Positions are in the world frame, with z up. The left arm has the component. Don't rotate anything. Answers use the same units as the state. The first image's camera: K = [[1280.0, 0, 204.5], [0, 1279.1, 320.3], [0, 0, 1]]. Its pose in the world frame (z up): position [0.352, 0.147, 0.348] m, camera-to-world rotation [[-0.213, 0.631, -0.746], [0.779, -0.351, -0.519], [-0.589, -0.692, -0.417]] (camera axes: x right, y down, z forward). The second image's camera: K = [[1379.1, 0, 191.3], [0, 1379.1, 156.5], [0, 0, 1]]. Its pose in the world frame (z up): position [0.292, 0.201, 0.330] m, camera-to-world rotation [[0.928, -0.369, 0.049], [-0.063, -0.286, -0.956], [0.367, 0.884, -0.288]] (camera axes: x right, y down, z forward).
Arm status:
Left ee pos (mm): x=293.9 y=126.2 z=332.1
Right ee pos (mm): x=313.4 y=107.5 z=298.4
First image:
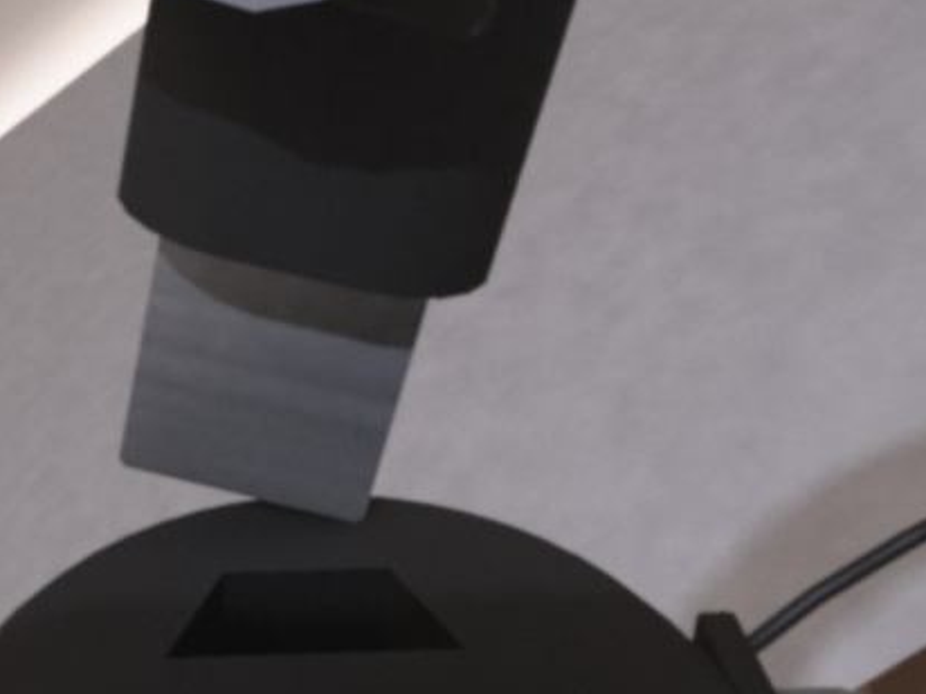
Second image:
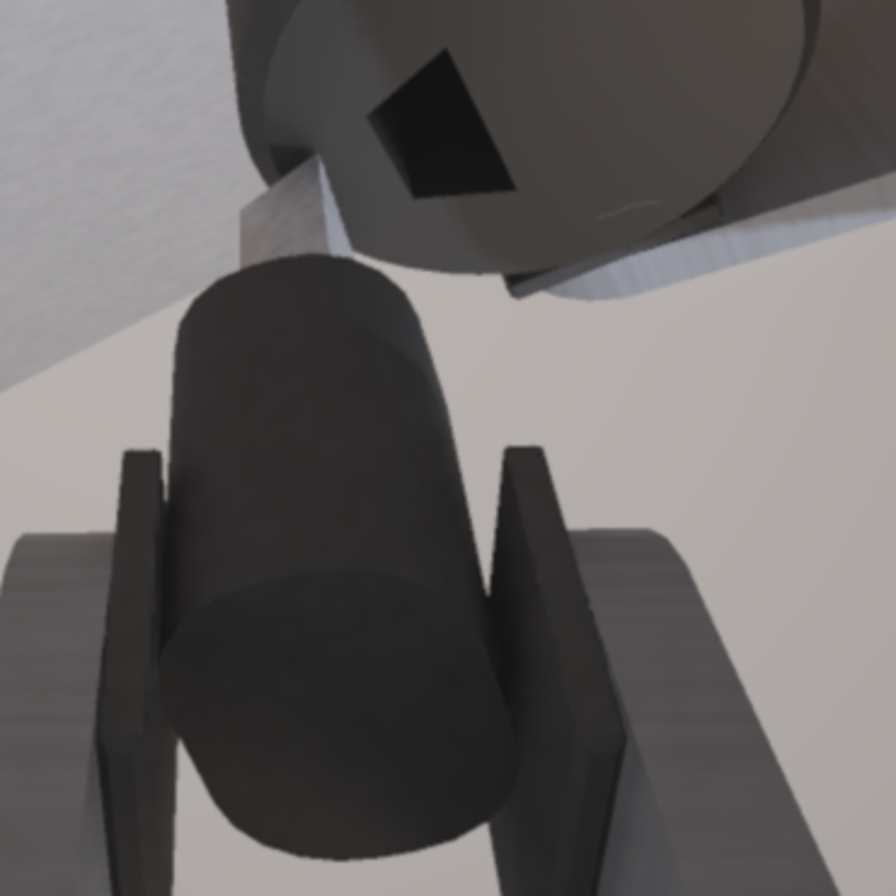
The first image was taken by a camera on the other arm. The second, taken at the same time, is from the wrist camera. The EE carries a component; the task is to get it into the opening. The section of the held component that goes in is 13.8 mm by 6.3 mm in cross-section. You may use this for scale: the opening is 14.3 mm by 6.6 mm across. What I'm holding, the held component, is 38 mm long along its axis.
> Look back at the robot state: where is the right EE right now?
x=313.4 y=107.5 z=298.4
